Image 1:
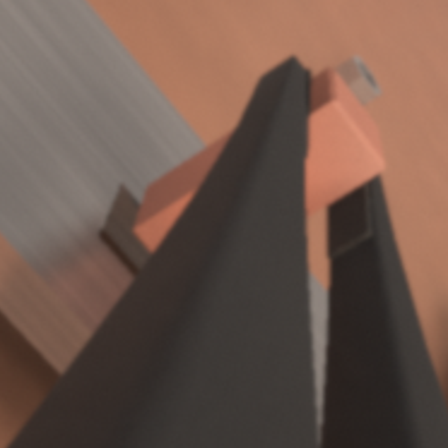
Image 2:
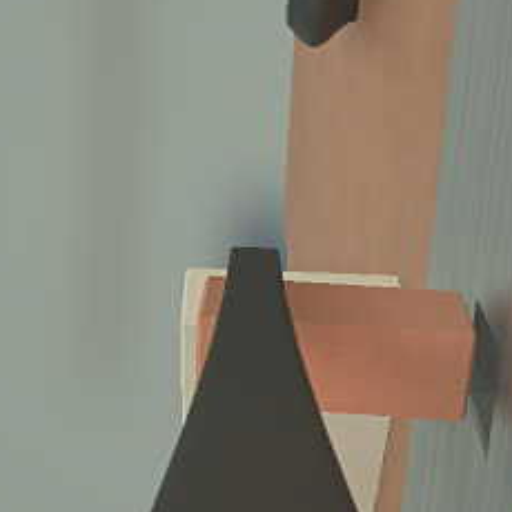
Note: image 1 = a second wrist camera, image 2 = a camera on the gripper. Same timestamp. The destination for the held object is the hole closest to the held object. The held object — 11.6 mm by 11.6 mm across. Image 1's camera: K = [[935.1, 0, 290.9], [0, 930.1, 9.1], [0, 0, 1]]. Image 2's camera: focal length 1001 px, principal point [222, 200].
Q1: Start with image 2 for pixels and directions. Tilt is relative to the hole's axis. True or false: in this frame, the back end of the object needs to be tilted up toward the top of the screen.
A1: False
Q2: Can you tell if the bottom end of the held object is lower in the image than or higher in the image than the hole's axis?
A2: Higher
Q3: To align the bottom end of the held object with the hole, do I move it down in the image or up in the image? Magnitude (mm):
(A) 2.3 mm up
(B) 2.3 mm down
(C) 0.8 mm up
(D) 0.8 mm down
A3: B
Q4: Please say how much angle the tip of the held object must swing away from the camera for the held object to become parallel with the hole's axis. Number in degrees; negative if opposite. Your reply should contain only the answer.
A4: 1
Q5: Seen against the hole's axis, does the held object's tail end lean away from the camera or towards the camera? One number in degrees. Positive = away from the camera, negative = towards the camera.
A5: 1
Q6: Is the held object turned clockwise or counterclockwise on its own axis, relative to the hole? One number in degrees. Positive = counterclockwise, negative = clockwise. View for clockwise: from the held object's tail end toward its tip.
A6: 2
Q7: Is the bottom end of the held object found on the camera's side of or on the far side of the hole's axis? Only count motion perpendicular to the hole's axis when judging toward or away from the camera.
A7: Far side
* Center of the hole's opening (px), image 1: [142, 244]
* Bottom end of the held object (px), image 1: [163, 239]
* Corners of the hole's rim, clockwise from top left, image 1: [123, 186], [179, 252], [163, 306], [100, 235]
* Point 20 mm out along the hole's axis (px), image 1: [260, 169]
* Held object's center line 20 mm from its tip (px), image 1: [282, 163]
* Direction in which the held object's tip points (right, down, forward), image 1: [-0.81, 0.55, 0.19]
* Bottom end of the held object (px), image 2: [464, 355]
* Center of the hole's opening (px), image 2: [481, 375]
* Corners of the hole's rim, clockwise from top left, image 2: [477, 303], [500, 355], [486, 451], [465, 392]
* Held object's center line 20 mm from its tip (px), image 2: [300, 344]
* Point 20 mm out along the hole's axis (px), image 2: [315, 368]
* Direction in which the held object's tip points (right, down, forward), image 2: [1.00, 0.06, -0.05]
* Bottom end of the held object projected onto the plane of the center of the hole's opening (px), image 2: [480, 355]
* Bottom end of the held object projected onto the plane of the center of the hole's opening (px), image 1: [152, 246]
